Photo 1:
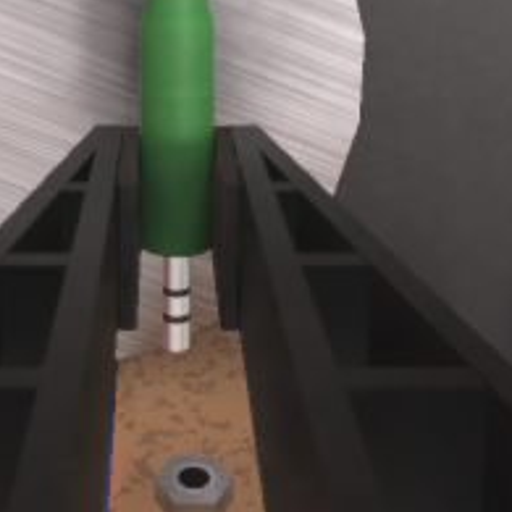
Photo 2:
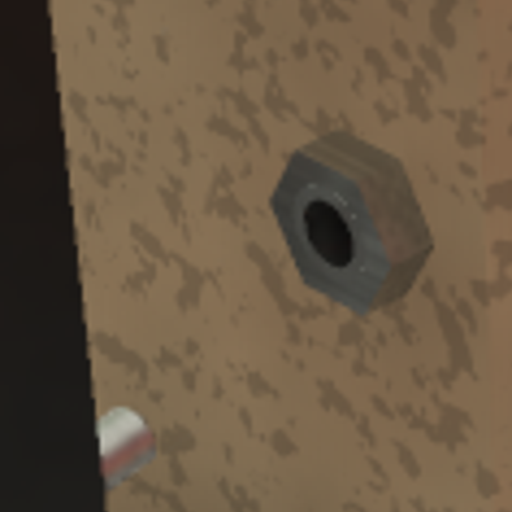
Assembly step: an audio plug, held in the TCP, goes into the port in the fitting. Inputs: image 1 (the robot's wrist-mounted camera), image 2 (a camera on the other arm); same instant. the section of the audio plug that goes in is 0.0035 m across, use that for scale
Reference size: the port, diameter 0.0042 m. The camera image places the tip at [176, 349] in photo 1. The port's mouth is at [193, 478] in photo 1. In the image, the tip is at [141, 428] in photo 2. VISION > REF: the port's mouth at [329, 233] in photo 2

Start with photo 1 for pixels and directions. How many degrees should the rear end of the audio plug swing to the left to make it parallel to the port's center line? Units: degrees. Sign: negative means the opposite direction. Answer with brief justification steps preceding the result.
Tip at [176, 349]
30 mm back along its center line: [176, 120]
If it were straight, that would be at [180, 132]
The difference has a component of 4.1 px to the left
At about 8.31 px/mm, that's 4.1 / 8.31 = 0.5 mm
Its rear end leans asin(0.5 / 30) = 1° that way, so its tip points to the right
Final answer: -1

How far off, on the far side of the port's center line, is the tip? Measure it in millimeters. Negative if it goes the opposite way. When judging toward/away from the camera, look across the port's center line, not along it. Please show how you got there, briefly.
Photo 1: tip at [176, 349], port at [193, 478]
Photo 2: tip at [141, 428], port at [329, 233]
Let g be the gap along the axis, d the offset away from photo 1's camera, and s the offset to the right in photo 1
s ≈ -2.6 mm
In photo 1 it looks 15.3 mm out along the axis: 0.77 g + 0.64 d + 0.01 s = 15.3
In photo 2 it looks 4.9 mm across the axis (down is positive): 0.77 d - 0.64 s = 4.9
Solving: g = 16.4 mm, d = 4.2 mm
Final answer: 4.2

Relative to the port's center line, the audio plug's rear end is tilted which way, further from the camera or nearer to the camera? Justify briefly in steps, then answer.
If it were straight, the audio plug would be seen about 56° from end-on
It's seen about 65° from end-on
Its rear end leans 65 - 56 = 9° further from the camera, so its tip points nearer to the camera
Final answer: further
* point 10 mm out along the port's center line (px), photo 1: [195, 413]
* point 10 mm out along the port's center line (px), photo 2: [196, 300]
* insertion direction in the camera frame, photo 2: [0.64, -0.44, 0.63]
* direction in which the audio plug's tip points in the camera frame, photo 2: [0.63, -0.56, 0.53]
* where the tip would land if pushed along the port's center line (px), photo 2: [362, 312]
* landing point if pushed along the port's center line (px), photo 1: [174, 455]

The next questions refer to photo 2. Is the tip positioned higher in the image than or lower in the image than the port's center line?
lower

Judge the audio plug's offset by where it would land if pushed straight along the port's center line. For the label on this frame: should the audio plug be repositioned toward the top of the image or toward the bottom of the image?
Top
